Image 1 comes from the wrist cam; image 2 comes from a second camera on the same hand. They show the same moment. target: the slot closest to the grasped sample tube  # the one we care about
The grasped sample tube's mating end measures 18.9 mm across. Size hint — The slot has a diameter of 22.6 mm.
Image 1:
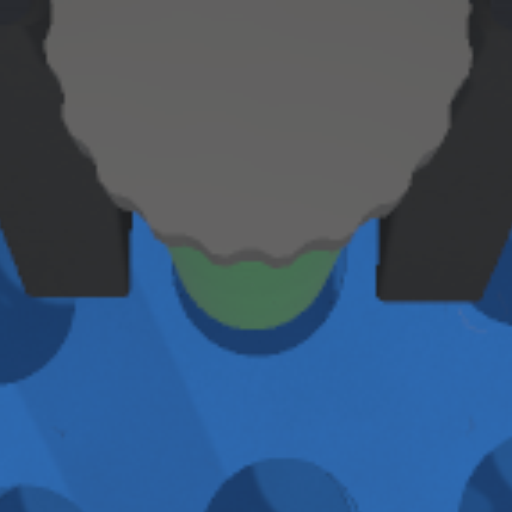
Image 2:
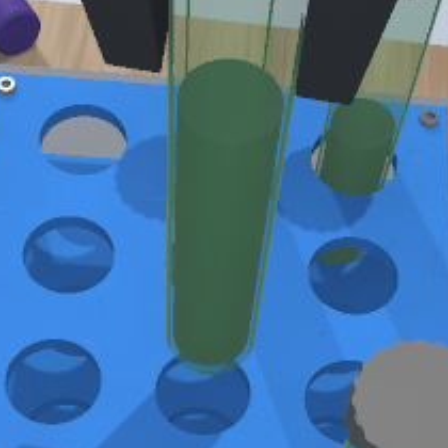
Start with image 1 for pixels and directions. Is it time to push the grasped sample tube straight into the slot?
Yes. It's lined up and straight, so slide it straight in.
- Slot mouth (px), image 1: (258, 262)
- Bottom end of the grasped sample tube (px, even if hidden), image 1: (254, 242)
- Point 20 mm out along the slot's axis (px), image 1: (259, 247)
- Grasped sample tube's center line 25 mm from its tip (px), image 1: (254, 219)
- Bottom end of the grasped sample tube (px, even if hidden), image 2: (210, 337)
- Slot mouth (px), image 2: (203, 391)
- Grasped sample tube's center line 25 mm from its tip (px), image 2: (216, 267)
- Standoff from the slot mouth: 25 mm
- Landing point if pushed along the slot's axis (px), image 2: (205, 392)
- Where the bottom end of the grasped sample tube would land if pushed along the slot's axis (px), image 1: (253, 261)
